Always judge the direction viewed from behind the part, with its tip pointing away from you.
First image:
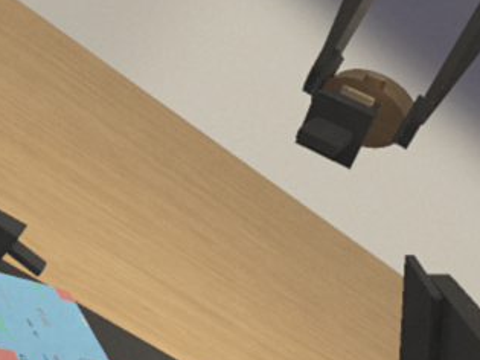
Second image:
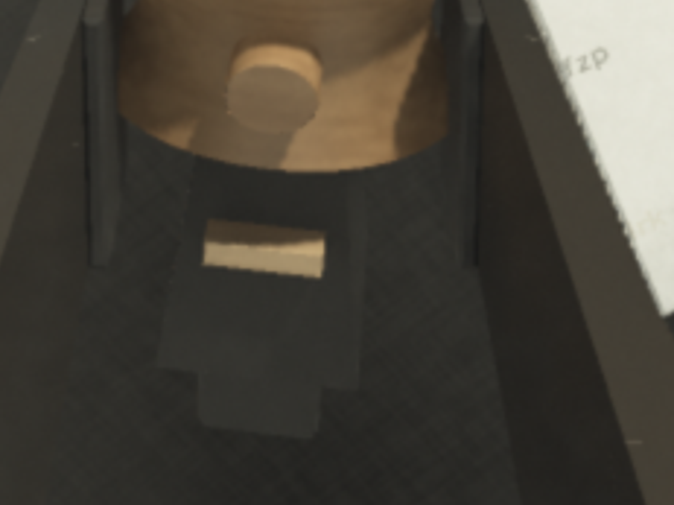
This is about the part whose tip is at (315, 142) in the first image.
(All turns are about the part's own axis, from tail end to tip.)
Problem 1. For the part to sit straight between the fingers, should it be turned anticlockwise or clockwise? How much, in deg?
6° anticlockwise
